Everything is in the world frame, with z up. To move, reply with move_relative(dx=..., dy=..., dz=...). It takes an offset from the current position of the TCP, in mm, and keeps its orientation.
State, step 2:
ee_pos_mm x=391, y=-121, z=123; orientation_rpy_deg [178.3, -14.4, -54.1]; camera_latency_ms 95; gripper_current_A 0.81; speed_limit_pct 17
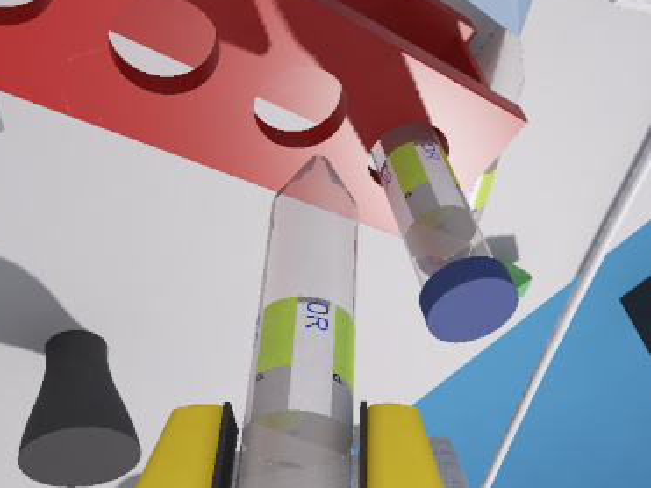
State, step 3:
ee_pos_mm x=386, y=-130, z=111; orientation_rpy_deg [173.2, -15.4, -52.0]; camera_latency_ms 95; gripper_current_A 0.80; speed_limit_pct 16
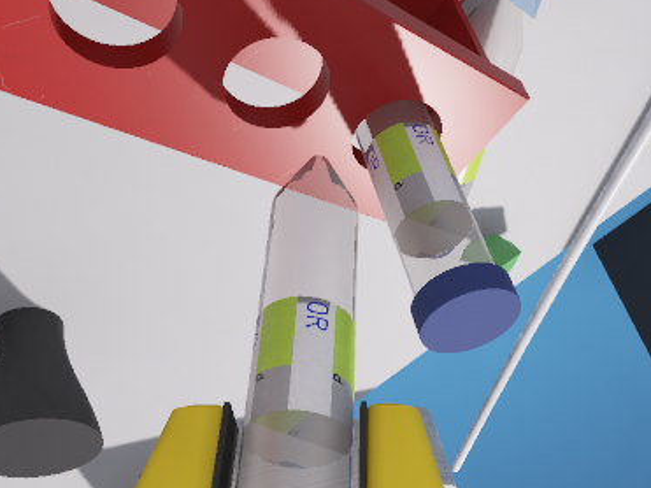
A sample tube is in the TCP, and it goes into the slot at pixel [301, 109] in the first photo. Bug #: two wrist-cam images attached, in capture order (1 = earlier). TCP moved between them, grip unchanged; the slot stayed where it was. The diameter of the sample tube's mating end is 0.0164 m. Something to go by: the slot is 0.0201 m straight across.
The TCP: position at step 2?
x=391, y=-121, z=123
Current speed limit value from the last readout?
16%
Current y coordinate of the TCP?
-130 mm
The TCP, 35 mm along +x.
move_relative(dx=35, dy=0, dz=0)
